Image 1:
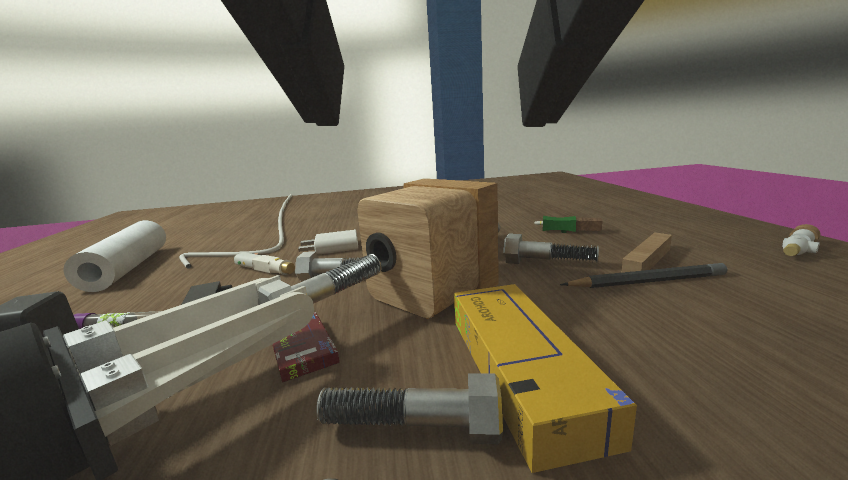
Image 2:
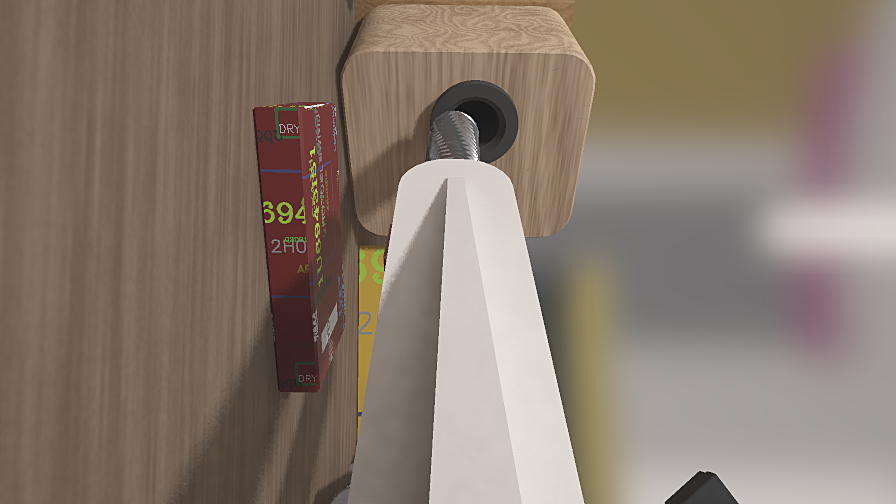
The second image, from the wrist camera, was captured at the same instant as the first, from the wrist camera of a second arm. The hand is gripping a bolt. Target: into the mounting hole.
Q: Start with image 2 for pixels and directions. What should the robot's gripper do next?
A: Swing the bolt's tail end 3° away from the camera, pivoting on its tip. Shift the bolt 6.7 mm right and 0.7 mm away from the camera. Then guide it straight in.
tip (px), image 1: [374, 263]
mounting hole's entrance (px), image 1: [379, 253]
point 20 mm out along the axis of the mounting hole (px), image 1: [357, 261]
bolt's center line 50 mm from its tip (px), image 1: [313, 290]
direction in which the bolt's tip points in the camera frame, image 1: [0.69, -0.29, 0.66]
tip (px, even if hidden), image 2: [453, 133]
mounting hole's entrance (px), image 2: [474, 127]
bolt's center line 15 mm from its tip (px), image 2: [452, 153]
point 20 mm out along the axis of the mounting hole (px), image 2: [477, 156]
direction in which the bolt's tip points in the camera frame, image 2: [0.03, -0.57, 0.82]
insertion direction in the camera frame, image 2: [0.00, -0.61, 0.79]
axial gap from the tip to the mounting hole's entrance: 4.8 mm
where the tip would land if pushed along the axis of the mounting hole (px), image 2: [453, 126]
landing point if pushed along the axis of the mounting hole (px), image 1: [379, 261]
